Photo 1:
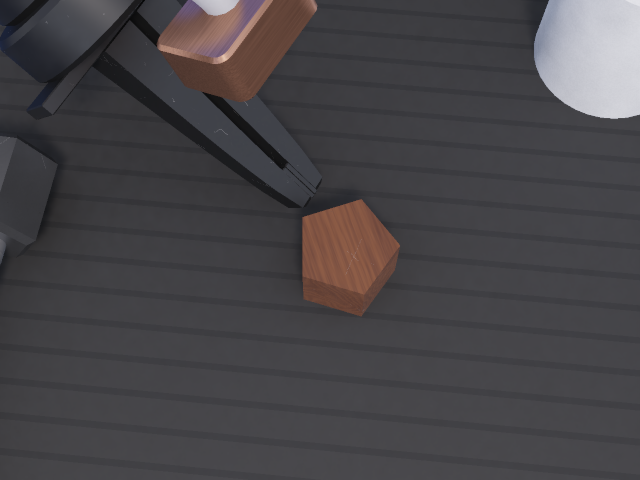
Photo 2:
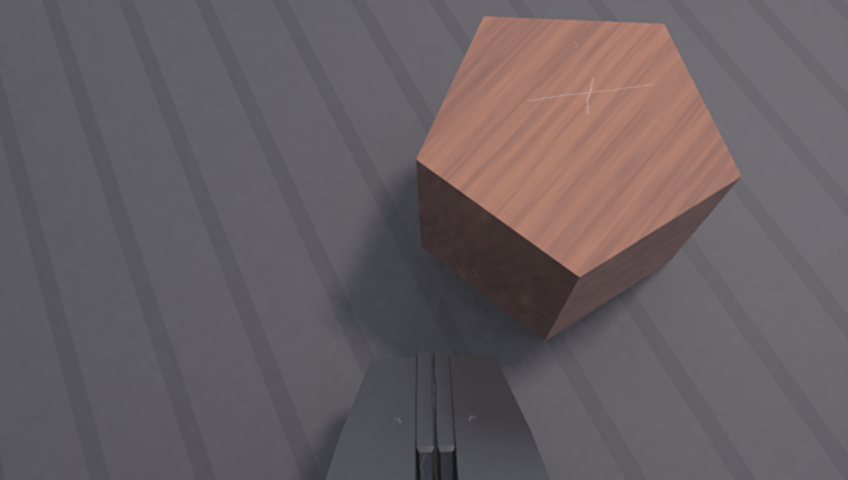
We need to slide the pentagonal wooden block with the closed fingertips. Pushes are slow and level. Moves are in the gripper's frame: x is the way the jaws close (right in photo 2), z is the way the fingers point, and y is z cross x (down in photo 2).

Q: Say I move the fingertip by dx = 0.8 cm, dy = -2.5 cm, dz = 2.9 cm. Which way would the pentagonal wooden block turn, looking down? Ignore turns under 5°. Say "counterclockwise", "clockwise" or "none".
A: clockwise

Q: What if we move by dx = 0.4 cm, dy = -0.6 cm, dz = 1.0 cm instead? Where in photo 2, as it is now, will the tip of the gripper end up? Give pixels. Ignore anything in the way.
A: (458, 314)
